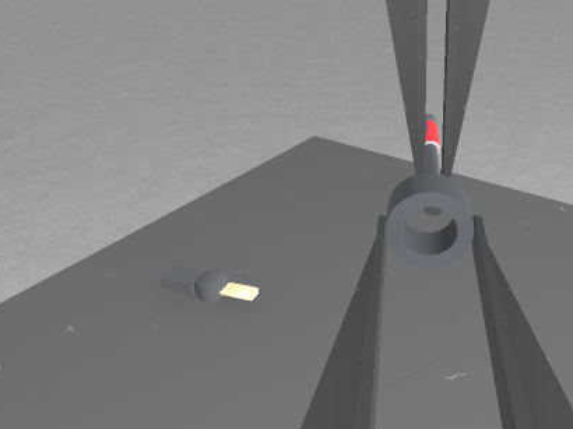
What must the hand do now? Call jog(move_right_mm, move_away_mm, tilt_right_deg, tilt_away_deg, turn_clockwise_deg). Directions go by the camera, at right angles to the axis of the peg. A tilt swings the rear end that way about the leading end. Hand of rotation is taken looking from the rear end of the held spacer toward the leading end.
jog(1.9, 1.1, 0, 0, 0)
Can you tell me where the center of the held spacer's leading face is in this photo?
(428, 209)
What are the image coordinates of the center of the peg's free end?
(434, 208)
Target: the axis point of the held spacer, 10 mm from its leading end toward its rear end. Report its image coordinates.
(429, 225)
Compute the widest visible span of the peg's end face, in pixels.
16 px
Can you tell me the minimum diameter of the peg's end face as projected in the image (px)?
14 px
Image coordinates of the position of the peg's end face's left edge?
(426, 209)
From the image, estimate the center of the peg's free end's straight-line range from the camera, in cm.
19.9 cm
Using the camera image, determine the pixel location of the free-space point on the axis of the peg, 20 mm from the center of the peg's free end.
(436, 241)
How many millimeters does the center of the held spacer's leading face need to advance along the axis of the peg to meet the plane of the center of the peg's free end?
3 mm
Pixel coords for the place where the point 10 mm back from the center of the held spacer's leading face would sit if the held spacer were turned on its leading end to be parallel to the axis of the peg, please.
(429, 225)
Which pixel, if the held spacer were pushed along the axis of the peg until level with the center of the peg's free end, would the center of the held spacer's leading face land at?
(428, 205)
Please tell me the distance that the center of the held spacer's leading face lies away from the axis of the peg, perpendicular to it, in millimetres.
2 mm
